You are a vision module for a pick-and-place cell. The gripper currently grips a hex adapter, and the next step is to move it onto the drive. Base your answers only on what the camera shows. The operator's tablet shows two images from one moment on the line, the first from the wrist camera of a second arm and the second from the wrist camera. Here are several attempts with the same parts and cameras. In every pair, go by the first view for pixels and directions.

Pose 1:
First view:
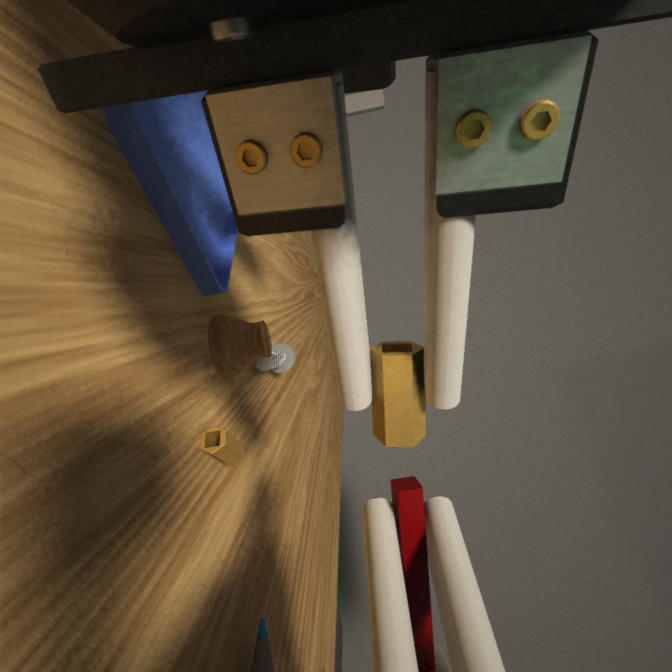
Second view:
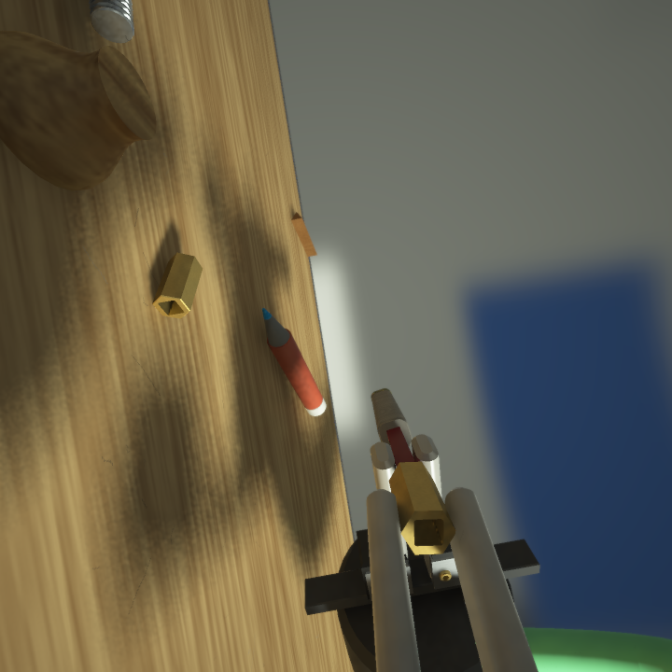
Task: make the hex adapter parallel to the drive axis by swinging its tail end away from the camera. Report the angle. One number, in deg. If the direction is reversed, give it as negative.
+9

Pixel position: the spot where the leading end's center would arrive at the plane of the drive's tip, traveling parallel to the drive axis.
(402, 478)

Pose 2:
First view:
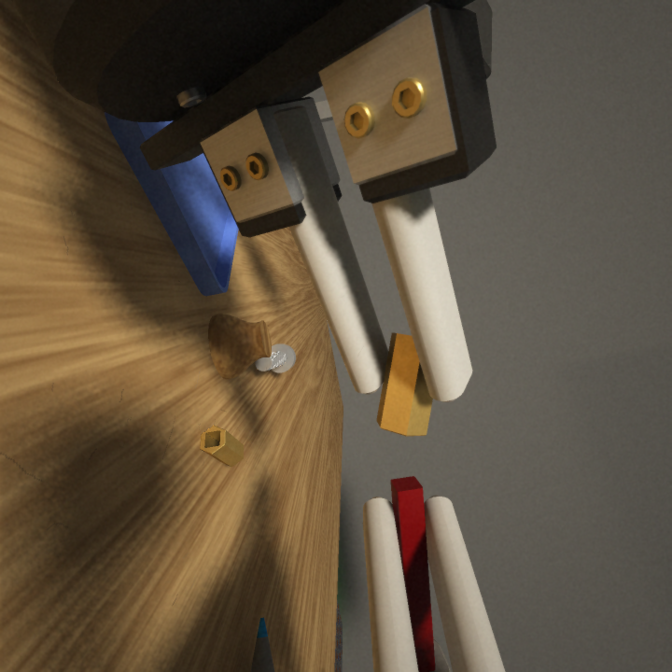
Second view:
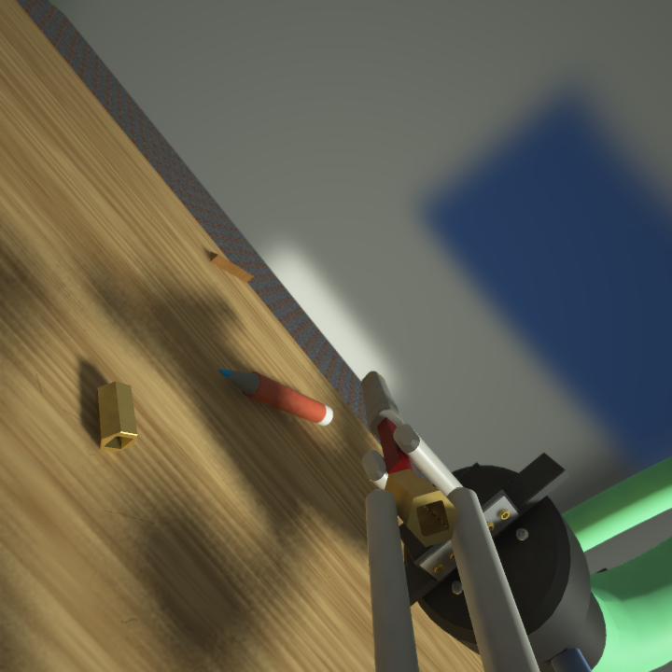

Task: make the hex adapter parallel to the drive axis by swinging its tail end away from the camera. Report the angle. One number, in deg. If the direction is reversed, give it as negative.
-6

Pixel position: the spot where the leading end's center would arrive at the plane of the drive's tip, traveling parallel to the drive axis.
(404, 480)

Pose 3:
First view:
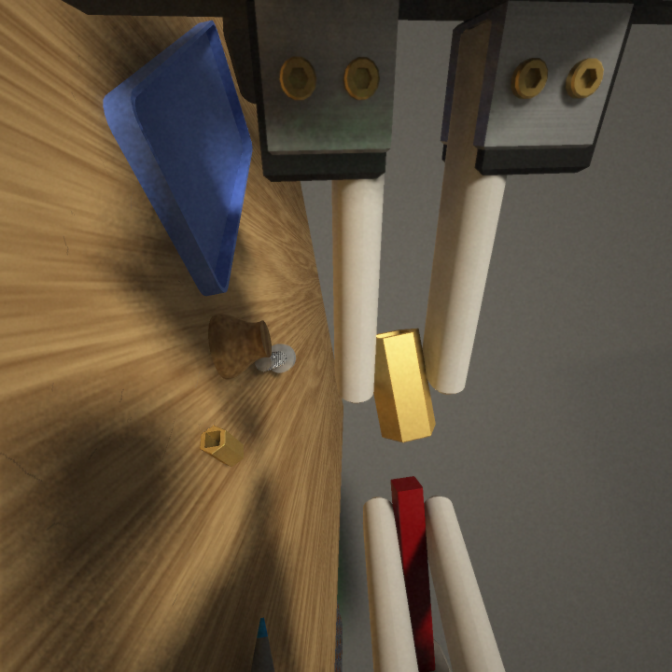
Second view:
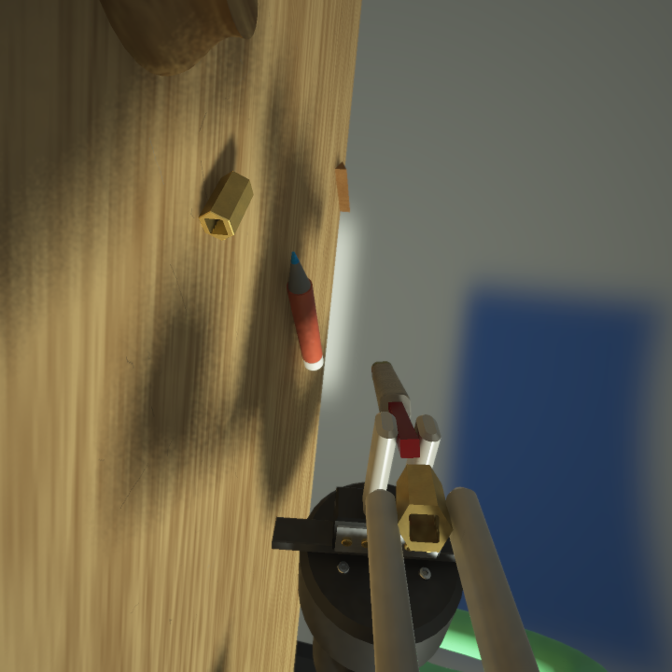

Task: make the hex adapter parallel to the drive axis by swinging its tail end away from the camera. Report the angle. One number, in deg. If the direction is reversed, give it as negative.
+1

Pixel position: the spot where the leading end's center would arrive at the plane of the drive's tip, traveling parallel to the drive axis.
(413, 492)
